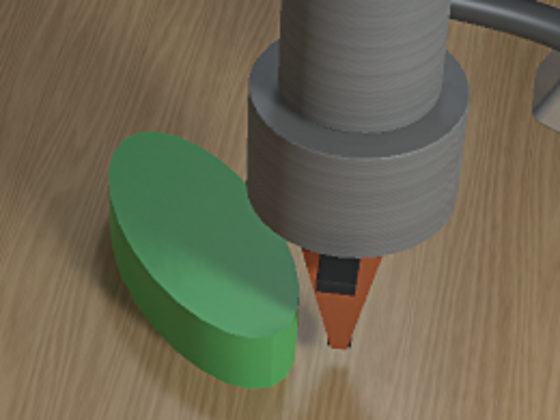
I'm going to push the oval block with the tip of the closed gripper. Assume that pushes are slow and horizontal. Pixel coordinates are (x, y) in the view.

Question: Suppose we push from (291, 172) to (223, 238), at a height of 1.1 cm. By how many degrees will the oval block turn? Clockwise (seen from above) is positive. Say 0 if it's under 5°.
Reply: 0
